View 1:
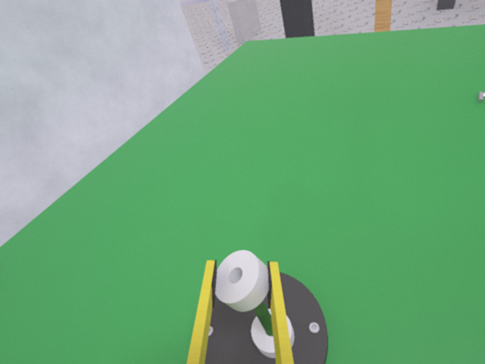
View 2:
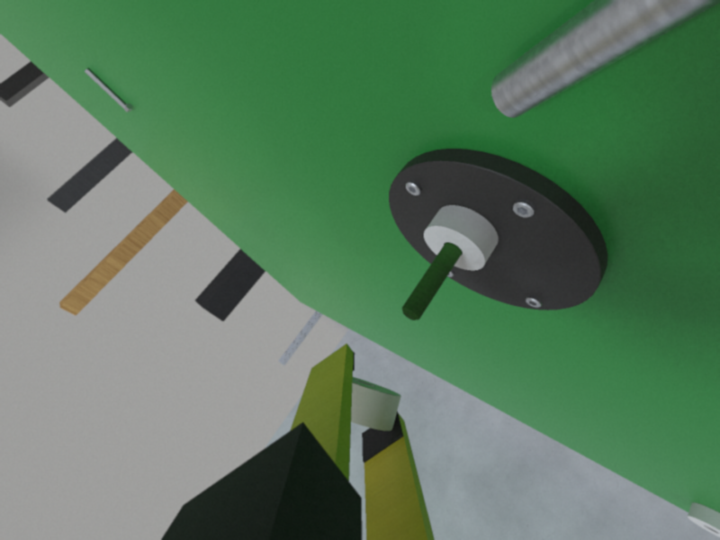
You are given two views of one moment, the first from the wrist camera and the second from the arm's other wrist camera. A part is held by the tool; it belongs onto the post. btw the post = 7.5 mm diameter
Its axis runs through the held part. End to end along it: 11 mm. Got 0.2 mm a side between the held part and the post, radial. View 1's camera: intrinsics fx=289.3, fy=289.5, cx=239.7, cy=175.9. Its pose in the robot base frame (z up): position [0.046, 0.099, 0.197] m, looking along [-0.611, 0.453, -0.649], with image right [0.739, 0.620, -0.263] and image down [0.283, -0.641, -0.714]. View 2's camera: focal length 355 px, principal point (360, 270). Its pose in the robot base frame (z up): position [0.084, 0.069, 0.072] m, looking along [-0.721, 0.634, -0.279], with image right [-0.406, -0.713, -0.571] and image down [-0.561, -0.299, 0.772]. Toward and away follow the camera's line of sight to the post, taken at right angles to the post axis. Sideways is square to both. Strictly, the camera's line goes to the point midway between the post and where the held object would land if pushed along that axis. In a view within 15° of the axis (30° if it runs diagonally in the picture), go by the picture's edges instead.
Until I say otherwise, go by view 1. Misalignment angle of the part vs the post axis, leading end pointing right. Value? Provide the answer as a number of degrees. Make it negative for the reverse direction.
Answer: 16

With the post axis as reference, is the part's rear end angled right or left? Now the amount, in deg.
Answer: 16° left

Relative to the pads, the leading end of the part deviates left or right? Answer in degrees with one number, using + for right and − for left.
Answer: 34

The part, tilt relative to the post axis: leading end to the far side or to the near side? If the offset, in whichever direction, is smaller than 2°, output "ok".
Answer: near side

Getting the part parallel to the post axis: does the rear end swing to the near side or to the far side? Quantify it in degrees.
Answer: 8° to the near side

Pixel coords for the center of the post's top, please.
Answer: (260, 308)

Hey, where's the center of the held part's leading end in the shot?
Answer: (247, 284)

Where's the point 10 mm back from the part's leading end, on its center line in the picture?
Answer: (236, 275)

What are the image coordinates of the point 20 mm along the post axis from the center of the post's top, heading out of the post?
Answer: (251, 291)

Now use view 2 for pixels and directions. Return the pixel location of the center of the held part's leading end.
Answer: (364, 382)

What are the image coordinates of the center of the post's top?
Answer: (408, 316)

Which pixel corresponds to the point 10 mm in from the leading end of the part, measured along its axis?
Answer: (355, 413)

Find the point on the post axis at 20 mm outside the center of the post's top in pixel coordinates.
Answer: (377, 364)

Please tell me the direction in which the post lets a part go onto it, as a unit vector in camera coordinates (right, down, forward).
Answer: [0.57, -0.77, 0.28]

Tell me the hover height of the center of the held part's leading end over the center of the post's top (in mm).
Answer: 27.5

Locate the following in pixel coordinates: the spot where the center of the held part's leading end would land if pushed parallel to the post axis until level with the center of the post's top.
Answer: (408, 316)

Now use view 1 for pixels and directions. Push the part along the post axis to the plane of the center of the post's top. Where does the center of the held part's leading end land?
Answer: (260, 308)

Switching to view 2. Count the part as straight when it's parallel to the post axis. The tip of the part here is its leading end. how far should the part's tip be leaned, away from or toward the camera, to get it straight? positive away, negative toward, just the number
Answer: +6°

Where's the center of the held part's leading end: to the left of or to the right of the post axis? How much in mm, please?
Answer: 0.1 mm left
